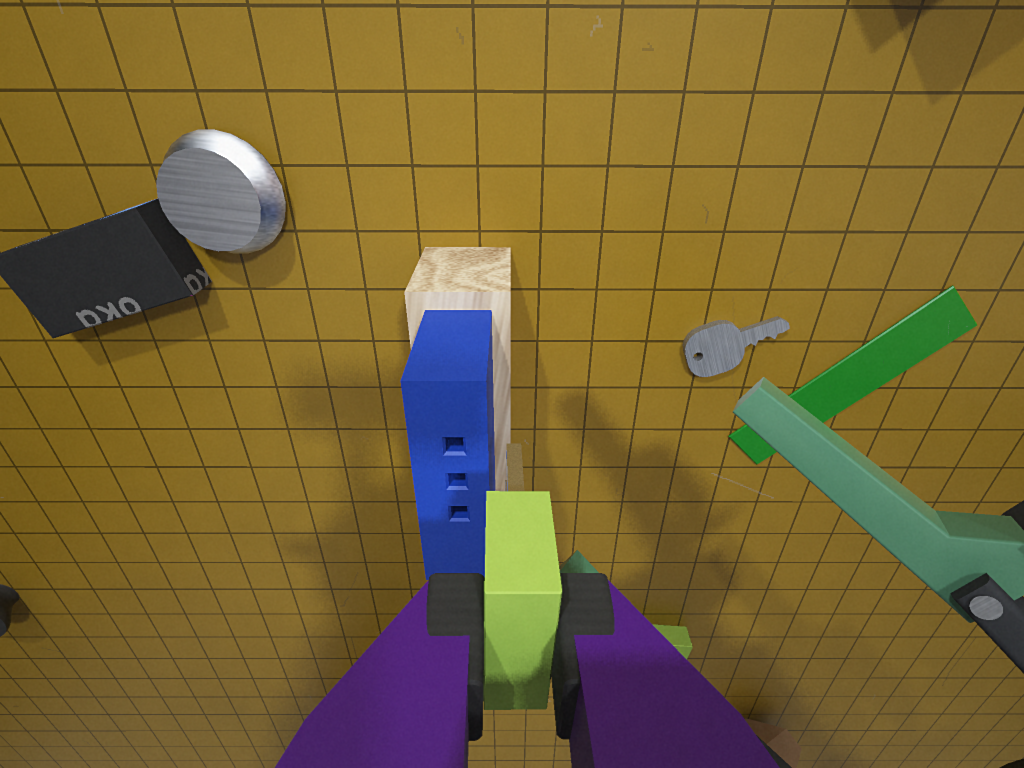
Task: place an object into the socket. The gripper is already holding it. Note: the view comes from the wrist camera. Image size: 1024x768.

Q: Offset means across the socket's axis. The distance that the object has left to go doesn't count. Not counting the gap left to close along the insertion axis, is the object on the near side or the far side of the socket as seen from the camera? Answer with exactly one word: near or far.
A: near
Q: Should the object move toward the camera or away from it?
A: away
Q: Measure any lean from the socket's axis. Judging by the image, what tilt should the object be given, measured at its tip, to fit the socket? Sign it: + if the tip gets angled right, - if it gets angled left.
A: 2°
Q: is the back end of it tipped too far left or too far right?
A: right
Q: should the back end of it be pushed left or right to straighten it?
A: left
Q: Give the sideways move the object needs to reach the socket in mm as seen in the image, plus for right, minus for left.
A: -14.6 mm
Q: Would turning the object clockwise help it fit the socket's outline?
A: No.
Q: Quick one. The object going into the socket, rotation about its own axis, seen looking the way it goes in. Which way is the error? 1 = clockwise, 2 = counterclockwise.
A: 1
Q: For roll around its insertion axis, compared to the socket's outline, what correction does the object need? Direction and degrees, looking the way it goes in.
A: Counterclockwise 2°
